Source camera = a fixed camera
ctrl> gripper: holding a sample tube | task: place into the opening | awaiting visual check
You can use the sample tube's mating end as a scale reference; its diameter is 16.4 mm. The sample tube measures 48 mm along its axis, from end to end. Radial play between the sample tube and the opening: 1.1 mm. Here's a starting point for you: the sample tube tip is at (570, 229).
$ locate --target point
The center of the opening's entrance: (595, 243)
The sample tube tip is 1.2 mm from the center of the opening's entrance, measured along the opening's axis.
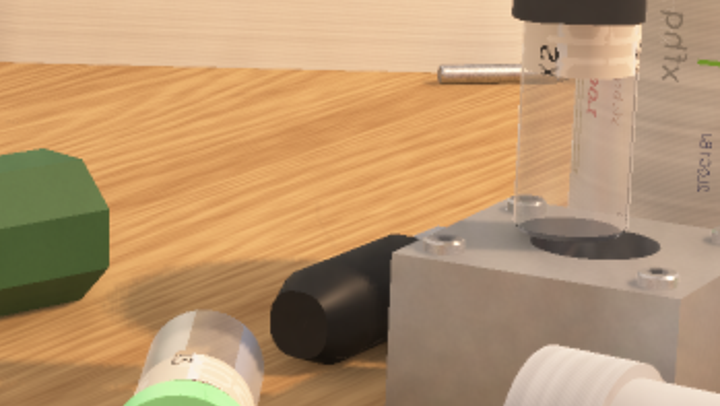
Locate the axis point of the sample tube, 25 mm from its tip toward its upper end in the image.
(580, 56)

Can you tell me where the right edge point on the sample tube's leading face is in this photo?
(621, 232)

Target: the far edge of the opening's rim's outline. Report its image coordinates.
(596, 228)

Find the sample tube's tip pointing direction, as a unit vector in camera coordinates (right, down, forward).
[-0.04, 0.94, 0.33]

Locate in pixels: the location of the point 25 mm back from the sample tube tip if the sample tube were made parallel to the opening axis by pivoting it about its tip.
(580, 56)

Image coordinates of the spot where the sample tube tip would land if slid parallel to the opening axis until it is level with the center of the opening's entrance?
(569, 237)

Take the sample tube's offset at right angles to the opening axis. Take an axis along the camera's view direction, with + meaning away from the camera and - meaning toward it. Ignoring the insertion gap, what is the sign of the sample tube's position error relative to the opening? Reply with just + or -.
+

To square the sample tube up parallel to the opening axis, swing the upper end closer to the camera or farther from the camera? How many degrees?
0.0°

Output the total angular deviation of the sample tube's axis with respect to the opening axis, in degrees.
0.0°
